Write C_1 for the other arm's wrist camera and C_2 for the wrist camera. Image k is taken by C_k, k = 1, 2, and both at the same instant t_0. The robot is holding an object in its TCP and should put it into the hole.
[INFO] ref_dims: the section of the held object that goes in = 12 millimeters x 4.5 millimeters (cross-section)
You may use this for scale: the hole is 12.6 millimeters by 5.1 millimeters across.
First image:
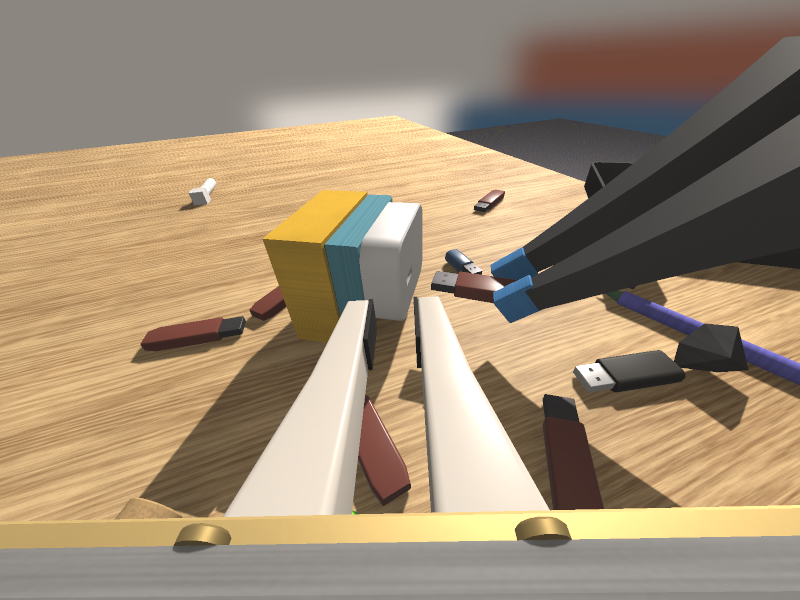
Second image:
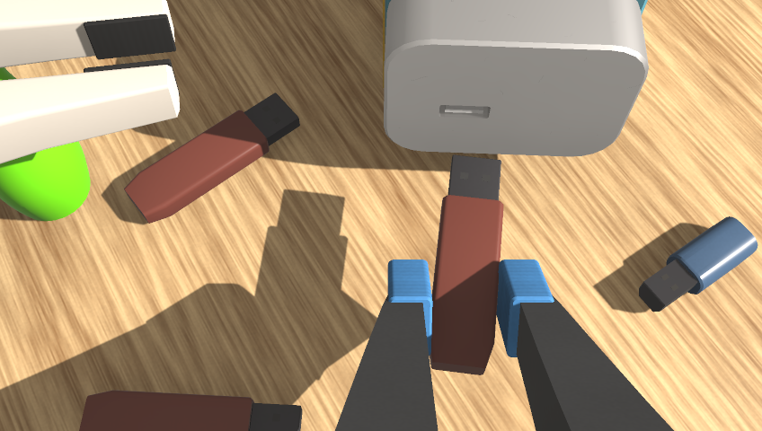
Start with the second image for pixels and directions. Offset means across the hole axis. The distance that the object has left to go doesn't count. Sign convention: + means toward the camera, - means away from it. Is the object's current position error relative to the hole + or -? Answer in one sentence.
The error is -.

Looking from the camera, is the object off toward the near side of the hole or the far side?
Far side

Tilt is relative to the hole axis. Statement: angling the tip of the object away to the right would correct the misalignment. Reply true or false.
false

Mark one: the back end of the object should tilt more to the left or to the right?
right

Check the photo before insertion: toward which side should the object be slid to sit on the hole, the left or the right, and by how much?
The left, 3 mm

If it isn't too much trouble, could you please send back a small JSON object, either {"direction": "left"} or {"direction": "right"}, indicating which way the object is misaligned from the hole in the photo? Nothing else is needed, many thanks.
{"direction": "right"}

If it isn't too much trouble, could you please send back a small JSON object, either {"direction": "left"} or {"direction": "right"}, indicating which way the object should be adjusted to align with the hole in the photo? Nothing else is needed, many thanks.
{"direction": "left"}
